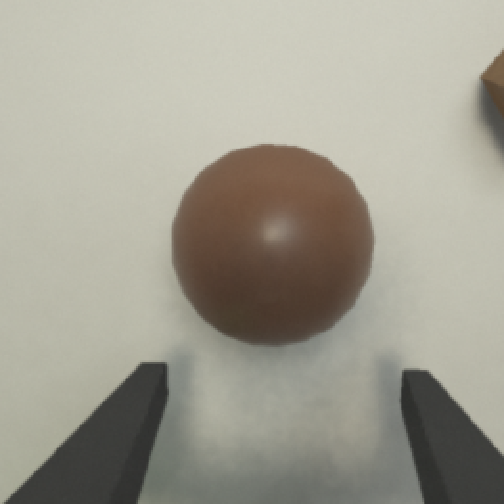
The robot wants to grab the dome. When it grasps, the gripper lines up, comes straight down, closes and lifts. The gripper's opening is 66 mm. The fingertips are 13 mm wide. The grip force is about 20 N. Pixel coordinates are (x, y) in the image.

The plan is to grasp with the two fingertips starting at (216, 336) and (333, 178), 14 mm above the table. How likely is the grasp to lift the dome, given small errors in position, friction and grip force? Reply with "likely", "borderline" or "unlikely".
borderline
